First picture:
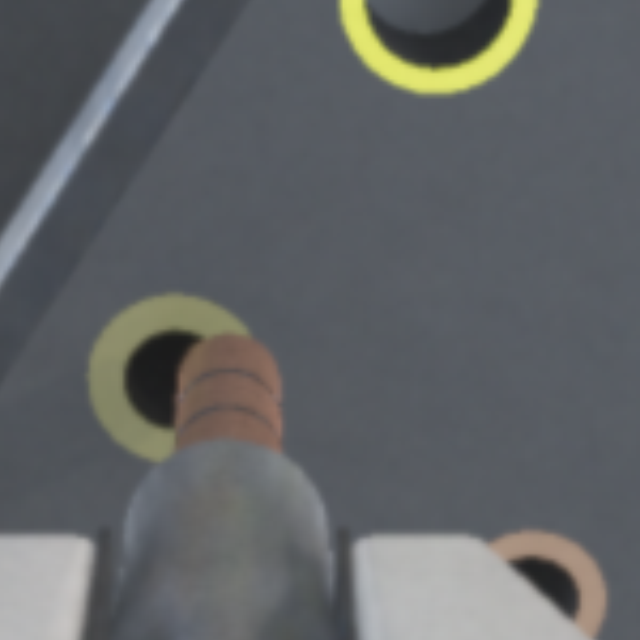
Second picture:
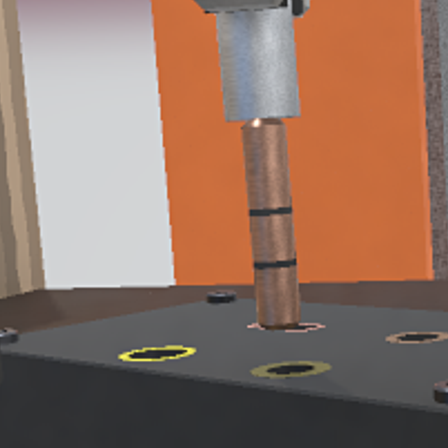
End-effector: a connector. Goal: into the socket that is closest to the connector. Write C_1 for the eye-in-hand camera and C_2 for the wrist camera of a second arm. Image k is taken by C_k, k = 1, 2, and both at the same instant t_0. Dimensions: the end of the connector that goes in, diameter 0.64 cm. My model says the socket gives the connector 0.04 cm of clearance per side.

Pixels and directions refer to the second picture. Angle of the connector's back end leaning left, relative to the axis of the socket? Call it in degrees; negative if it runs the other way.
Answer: 1
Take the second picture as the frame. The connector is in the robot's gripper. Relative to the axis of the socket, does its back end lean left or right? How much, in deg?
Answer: left, 1°
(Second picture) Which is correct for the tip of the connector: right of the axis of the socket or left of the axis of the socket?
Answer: left
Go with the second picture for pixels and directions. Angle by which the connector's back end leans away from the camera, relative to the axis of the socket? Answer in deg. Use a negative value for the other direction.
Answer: 1
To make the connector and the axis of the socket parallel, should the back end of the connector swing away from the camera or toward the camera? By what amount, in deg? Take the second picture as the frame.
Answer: toward, 1°
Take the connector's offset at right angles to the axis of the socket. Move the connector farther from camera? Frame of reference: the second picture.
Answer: No
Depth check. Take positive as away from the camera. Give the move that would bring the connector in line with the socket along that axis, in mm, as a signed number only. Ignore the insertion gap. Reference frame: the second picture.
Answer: -3.9
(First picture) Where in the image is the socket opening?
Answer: [176, 380]
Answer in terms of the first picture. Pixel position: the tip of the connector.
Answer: [229, 377]
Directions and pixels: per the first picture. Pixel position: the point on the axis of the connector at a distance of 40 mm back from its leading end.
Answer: [225, 603]
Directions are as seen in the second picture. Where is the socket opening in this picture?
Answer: [290, 369]
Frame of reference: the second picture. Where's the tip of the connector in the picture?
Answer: [280, 328]
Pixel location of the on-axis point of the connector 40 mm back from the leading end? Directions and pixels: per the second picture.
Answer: [256, 46]
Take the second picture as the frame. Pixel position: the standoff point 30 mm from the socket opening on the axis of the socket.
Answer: [276, 158]
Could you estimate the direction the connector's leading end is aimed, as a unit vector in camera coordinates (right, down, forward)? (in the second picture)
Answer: [0.07, 0.98, 0.16]
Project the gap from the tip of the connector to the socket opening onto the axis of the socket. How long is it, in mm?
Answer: 5.5 mm
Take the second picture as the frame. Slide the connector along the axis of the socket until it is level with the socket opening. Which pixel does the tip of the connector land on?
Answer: [282, 365]
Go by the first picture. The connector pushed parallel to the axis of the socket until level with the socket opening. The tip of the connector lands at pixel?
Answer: [230, 352]
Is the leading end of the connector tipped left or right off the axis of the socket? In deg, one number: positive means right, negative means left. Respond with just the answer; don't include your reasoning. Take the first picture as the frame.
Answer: 0
